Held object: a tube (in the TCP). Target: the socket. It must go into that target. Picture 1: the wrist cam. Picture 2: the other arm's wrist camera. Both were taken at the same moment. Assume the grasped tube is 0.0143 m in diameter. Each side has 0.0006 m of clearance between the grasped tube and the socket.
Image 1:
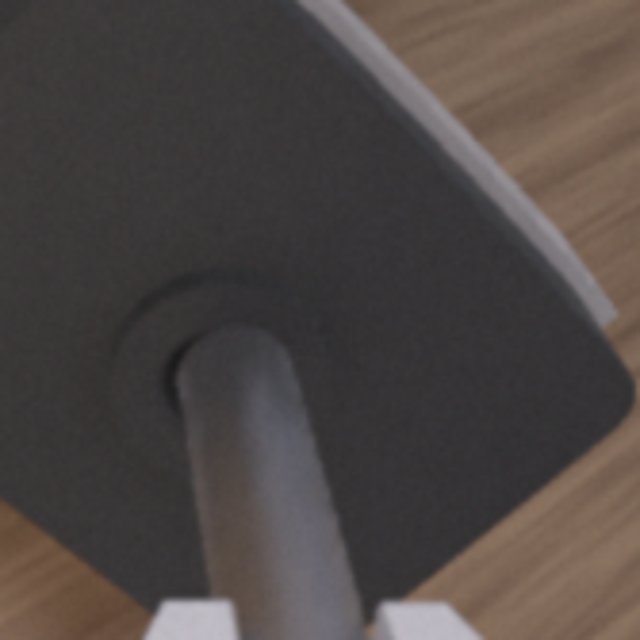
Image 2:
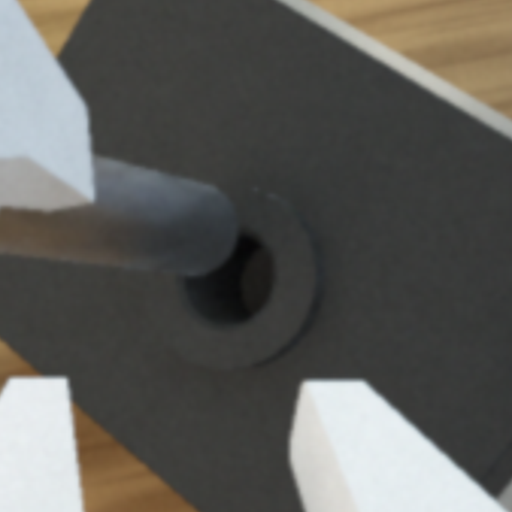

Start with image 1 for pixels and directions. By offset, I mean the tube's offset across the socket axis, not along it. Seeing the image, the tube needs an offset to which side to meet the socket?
The left

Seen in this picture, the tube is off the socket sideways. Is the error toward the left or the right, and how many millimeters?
Toward the right, 1.9 mm

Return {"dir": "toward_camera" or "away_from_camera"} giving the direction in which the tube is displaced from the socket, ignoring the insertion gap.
{"dir": "toward_camera"}

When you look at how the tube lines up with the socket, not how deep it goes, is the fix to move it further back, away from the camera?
Yes
